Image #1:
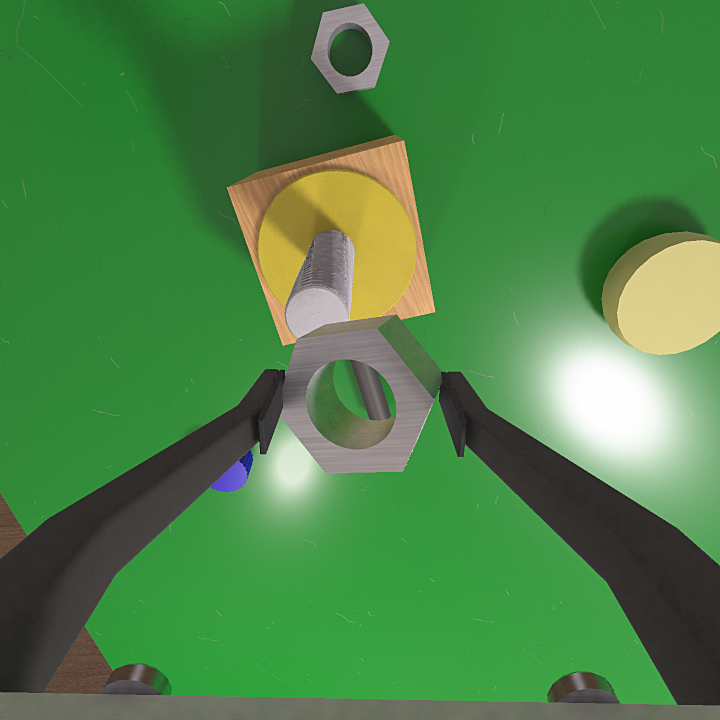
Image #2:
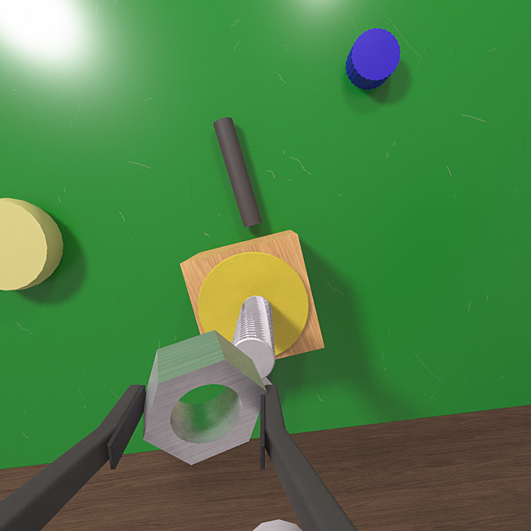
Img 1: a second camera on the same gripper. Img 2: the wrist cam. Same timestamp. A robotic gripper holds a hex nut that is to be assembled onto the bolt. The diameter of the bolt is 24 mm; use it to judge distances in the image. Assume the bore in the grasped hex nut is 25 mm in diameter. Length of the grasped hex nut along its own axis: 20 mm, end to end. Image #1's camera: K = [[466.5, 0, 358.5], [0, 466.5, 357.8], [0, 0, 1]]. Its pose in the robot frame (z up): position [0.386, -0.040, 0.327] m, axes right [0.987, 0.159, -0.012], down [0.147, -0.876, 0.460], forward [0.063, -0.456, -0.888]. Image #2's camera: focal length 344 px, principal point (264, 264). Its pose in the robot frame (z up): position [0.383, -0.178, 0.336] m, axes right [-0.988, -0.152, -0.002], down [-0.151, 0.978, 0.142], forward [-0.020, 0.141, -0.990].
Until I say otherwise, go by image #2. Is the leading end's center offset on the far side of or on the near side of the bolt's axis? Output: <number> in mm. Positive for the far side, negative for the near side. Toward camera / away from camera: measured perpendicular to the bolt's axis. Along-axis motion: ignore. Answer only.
-2.3
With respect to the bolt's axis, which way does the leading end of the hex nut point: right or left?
left
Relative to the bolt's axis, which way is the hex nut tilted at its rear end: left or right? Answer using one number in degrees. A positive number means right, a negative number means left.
+20
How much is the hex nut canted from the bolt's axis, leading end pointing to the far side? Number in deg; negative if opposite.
-7
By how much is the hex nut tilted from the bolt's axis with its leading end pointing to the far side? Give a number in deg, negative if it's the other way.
-7
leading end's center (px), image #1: (371, 381)
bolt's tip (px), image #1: (316, 317)
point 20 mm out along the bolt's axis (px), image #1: (310, 341)
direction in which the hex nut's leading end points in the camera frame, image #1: [0.31, -0.26, 0.92]
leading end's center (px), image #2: (199, 378)
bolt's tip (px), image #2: (251, 360)
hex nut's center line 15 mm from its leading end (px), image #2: (205, 403)
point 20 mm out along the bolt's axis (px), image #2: (249, 379)
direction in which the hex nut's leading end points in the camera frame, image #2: [-0.30, -0.32, 0.90]
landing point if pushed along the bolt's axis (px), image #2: (212, 346)
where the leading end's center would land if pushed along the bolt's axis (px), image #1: (370, 335)
